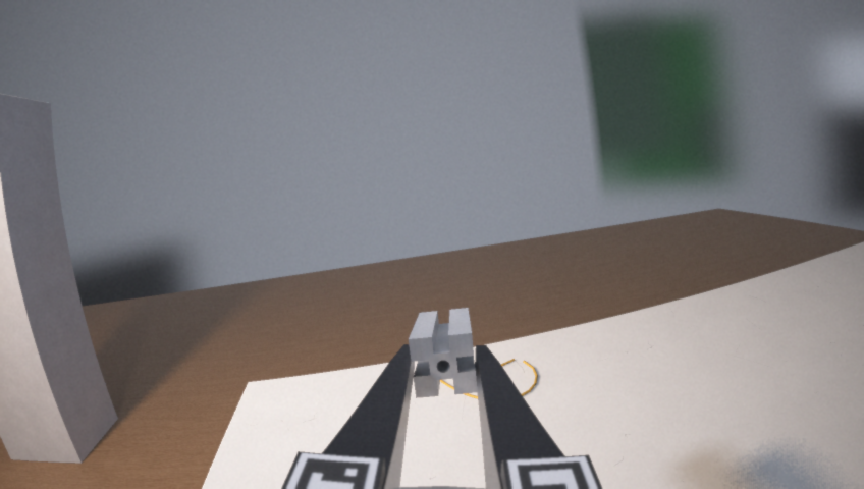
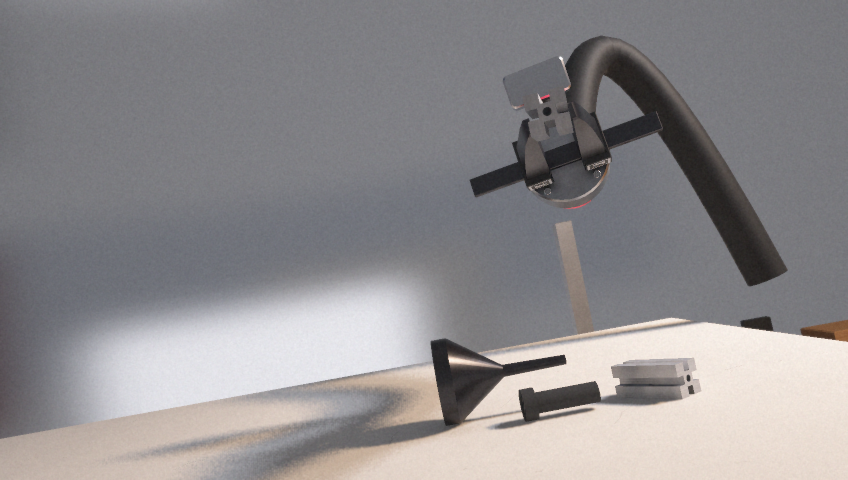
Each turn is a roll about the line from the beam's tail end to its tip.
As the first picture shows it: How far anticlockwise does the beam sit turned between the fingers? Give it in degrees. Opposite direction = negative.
7
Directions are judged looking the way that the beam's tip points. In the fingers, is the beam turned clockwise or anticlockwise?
Anticlockwise
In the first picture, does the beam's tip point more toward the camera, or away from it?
Away
